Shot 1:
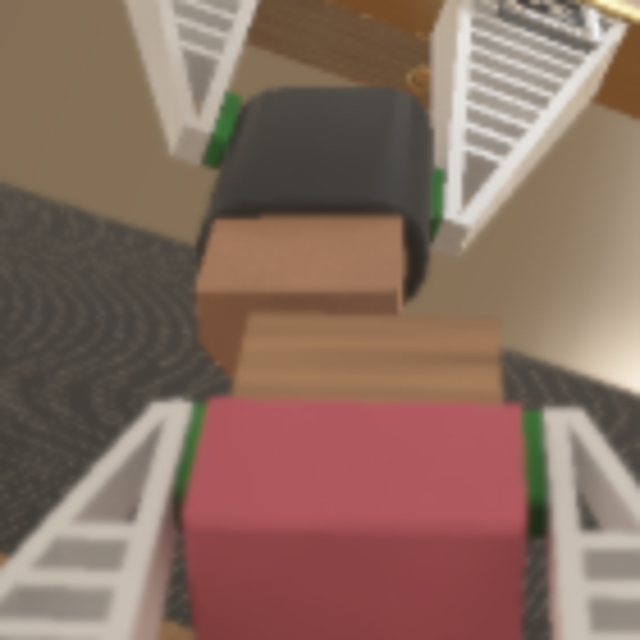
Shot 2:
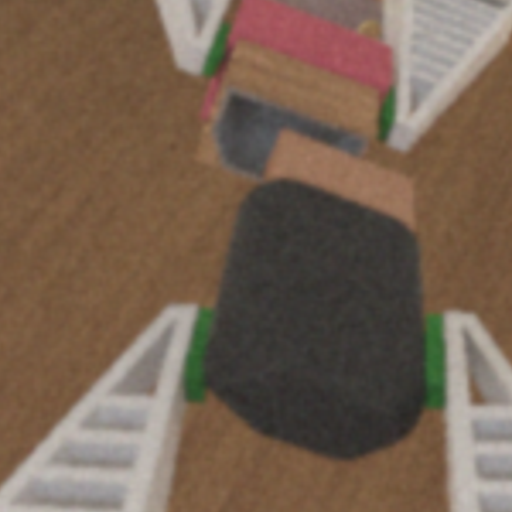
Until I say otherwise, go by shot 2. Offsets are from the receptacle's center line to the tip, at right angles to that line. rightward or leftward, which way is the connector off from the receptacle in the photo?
rightward

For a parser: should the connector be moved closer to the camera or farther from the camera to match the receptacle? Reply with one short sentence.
It should be moved closer to the camera.

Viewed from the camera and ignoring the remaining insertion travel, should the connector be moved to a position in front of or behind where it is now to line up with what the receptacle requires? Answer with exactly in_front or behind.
in_front

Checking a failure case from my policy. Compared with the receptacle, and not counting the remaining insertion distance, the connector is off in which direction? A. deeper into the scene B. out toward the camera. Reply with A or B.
A
